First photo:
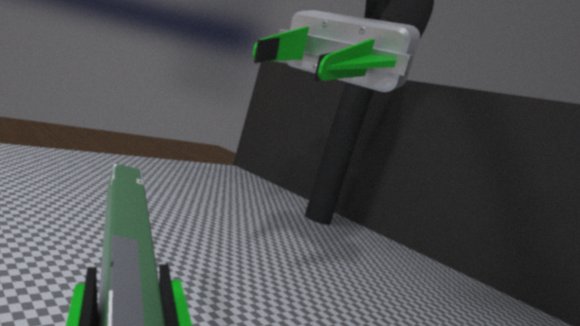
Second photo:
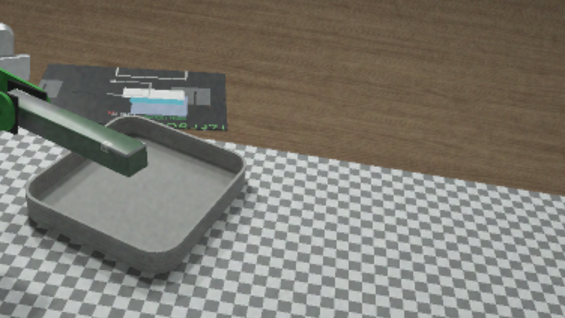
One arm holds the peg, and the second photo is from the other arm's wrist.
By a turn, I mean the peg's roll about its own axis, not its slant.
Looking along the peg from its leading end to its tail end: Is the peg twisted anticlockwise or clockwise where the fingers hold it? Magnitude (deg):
anticlockwise, 15°
